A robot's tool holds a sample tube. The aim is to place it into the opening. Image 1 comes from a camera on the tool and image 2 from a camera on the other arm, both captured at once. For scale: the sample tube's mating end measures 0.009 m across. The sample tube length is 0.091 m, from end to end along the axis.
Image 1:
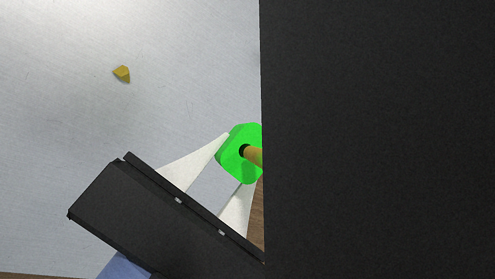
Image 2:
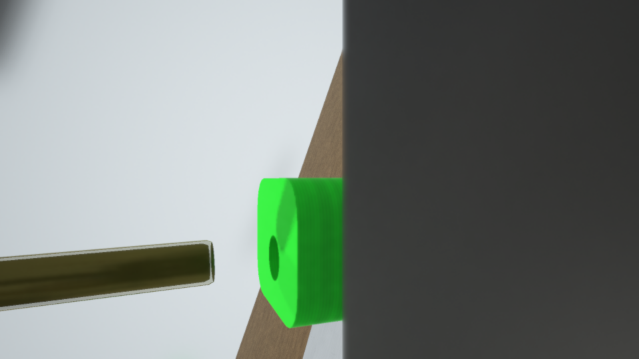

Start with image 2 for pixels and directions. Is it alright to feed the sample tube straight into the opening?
Yes. It's lined up and straight, so push it straight in.
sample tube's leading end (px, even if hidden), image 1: [250, 153]
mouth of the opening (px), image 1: [246, 151]
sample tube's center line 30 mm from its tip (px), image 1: [261, 157]
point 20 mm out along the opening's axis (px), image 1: [253, 153]
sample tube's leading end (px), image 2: [212, 261]
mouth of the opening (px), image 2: [273, 257]
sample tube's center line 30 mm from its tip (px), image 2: [34, 280]
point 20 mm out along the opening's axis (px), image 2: [174, 265]
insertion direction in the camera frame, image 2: [0.94, 0.00, 0.35]
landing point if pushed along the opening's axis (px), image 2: [273, 257]
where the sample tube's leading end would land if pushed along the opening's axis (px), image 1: [246, 151]
